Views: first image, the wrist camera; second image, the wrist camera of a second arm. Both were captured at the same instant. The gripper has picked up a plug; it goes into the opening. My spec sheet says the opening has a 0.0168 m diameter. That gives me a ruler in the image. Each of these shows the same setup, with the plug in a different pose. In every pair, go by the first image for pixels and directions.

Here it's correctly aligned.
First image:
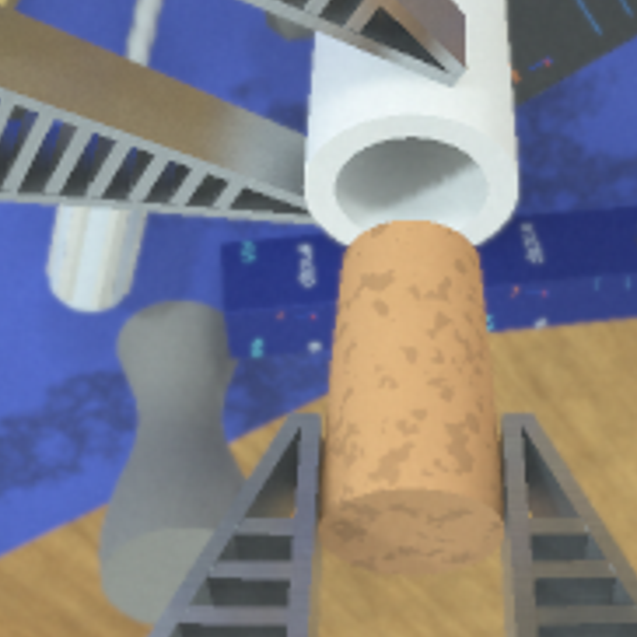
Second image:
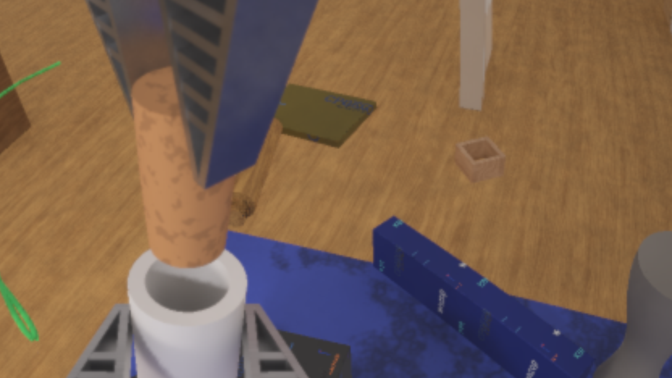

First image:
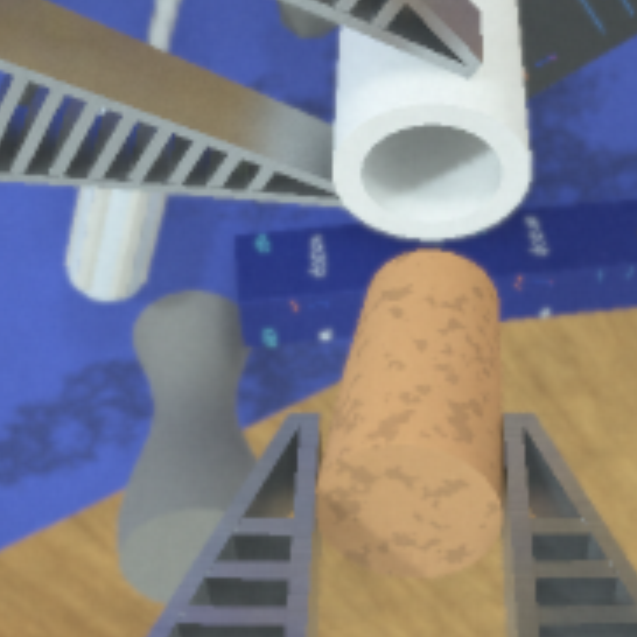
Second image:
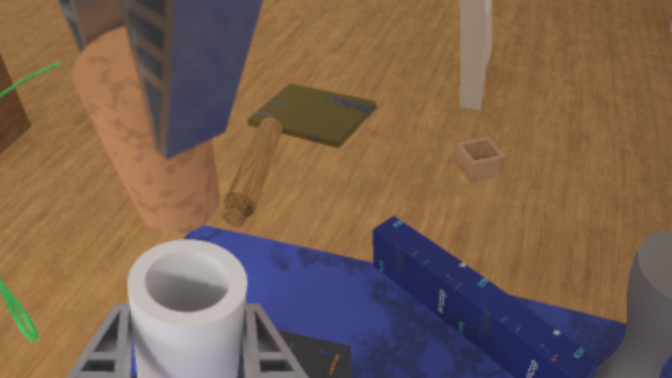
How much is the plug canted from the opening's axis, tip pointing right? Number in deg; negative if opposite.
5
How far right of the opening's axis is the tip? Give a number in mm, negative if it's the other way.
-0.1
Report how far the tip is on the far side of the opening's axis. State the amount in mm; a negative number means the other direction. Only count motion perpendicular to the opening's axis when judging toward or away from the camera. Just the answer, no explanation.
-1.7
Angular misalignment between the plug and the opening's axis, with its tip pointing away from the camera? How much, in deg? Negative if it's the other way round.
16
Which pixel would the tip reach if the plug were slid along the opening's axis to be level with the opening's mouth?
[430, 165]
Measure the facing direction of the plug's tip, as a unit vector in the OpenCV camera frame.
[0.07, -0.61, 0.79]

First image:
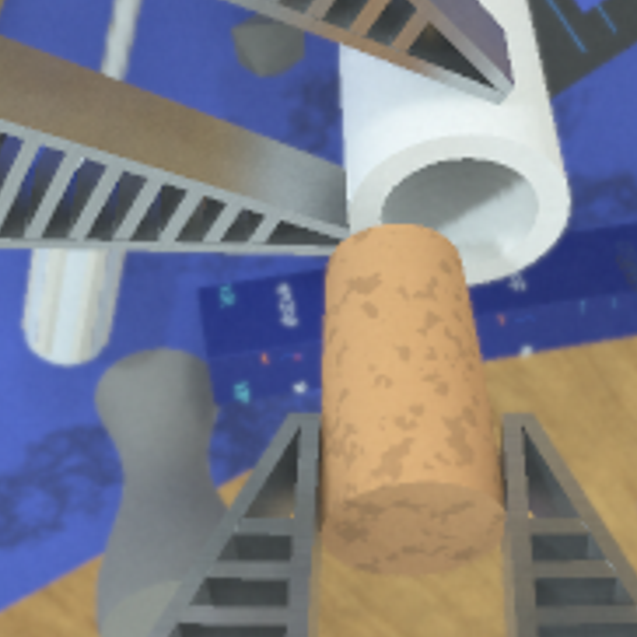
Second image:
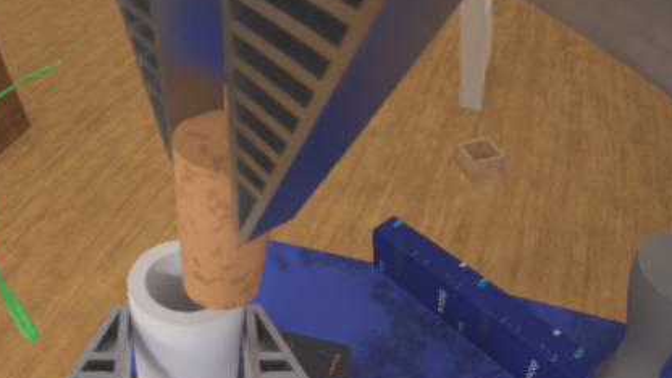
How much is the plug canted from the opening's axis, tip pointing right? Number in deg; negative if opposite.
1
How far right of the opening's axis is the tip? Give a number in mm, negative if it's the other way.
-7.4
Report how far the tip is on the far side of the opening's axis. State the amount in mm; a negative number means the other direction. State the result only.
2.4
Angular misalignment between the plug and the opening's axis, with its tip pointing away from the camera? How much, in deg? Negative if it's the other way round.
1
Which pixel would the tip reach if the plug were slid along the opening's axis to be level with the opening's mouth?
[391, 237]
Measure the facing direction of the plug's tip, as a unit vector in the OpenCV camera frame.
[-0.08, -0.78, 0.62]
